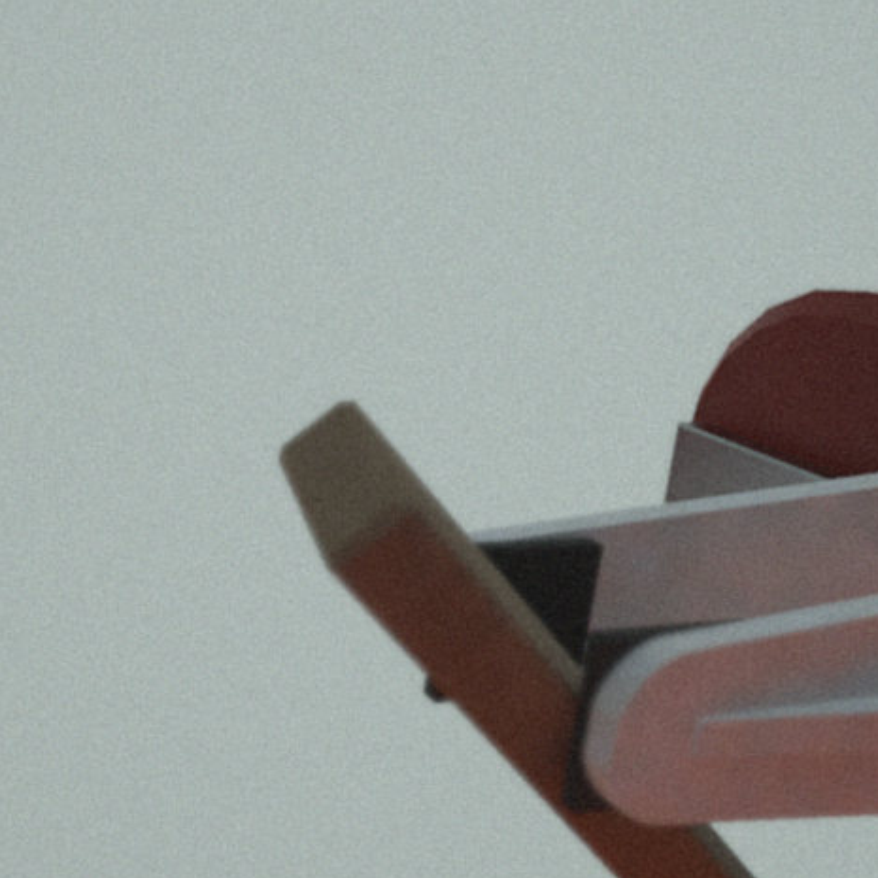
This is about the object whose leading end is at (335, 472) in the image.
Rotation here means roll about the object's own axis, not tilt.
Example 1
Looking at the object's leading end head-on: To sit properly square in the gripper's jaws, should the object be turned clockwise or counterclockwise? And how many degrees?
counterclockwise, 16 degrees

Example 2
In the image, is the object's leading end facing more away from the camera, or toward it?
toward
